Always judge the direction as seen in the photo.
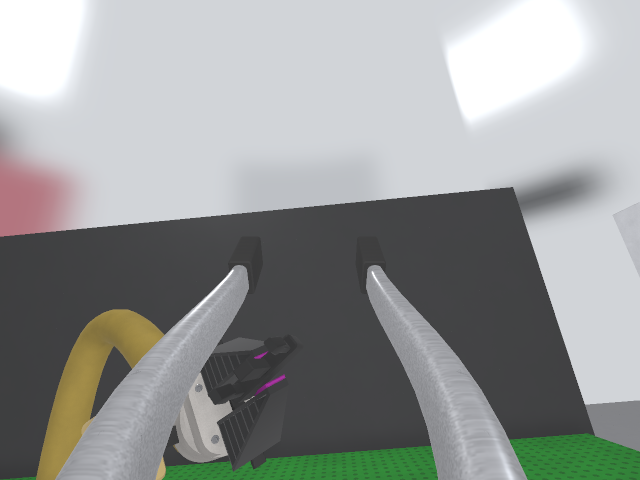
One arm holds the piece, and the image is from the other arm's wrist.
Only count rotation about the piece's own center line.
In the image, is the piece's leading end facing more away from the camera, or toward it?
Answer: Toward
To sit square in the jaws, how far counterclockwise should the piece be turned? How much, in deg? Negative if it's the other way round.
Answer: -14.3
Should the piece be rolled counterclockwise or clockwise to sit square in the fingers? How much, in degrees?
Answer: 14.3 degrees clockwise
